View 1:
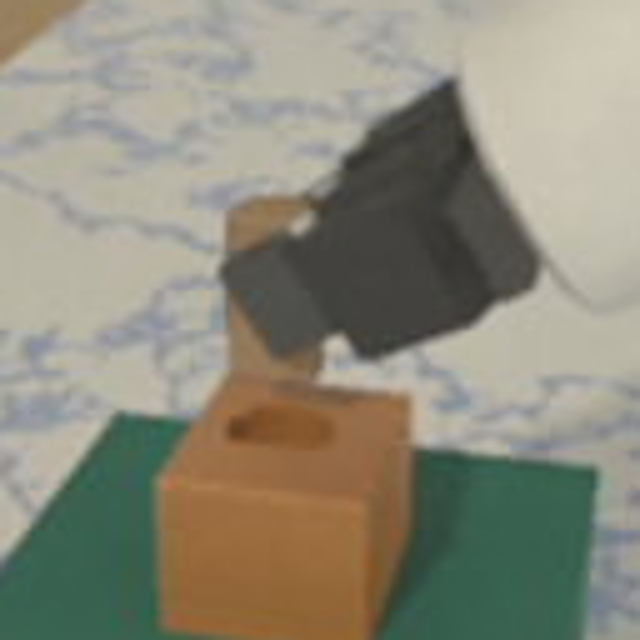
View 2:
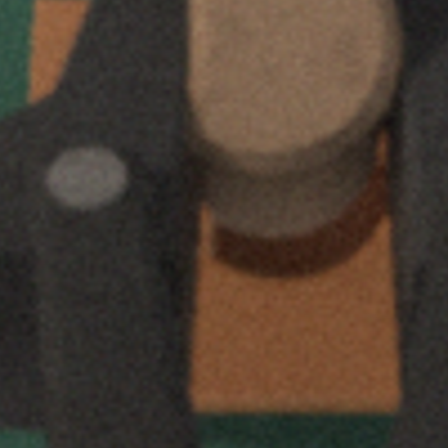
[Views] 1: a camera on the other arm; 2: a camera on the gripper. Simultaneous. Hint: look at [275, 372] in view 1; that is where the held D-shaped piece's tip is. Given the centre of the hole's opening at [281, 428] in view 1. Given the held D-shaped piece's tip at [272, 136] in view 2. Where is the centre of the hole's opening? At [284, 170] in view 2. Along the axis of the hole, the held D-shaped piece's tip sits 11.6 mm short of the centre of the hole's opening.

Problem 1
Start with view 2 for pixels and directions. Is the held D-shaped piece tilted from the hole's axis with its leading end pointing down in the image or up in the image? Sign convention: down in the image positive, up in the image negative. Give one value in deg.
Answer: 0
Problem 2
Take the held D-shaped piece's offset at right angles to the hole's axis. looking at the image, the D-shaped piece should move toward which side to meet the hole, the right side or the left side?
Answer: the right side
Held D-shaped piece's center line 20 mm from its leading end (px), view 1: [275, 268]
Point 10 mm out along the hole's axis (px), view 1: [280, 378]
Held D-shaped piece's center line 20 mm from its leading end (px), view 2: [269, 79]
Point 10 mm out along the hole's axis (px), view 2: [283, 148]
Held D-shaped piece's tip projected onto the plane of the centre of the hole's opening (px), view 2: [274, 163]
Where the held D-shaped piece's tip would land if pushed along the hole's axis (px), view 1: [276, 430]
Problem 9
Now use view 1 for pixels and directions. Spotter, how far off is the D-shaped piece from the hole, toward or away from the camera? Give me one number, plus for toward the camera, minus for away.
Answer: +0.7 mm
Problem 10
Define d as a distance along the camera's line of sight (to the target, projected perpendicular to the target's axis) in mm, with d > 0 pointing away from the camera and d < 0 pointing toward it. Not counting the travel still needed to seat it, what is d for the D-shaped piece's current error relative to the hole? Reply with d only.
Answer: -0.7
